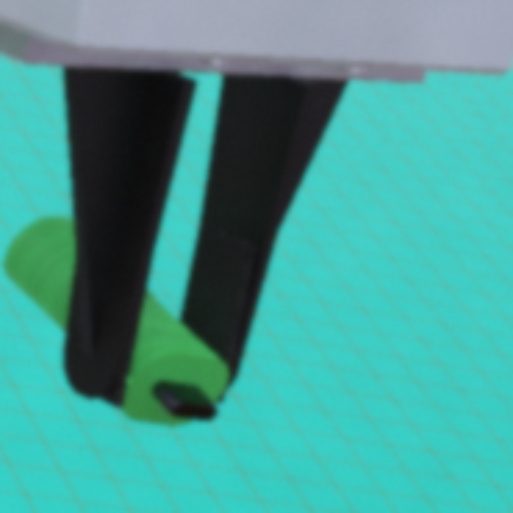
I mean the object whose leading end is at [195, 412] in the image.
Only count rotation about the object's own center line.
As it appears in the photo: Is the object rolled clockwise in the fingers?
yes
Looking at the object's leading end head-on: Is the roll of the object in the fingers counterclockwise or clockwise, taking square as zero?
clockwise
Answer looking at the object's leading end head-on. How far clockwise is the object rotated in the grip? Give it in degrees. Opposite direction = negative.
8.9
